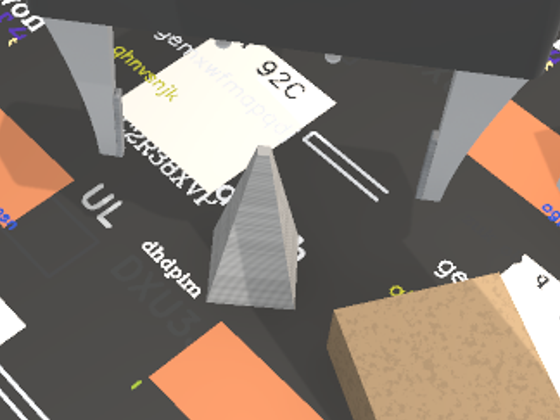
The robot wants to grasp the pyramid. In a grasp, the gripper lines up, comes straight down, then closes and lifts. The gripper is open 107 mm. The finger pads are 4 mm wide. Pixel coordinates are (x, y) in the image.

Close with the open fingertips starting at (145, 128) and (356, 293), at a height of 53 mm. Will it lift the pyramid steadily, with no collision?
No
